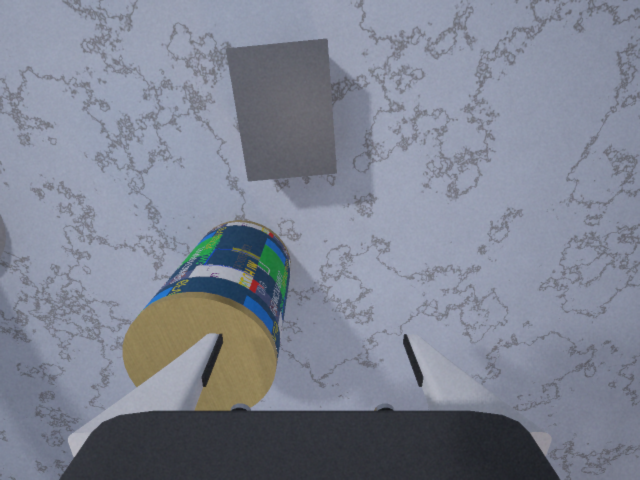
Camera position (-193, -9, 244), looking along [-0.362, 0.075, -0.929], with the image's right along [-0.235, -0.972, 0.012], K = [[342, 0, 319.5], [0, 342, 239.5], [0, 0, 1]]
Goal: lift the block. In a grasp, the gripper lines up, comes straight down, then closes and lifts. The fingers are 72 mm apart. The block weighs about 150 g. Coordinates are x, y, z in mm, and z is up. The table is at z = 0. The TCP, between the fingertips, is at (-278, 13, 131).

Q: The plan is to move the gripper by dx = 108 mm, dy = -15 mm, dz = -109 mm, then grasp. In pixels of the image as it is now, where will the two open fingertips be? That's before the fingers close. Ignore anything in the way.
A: (231, 63) and (355, 65)

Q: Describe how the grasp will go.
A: It's held firmly, and lifts cleanly.
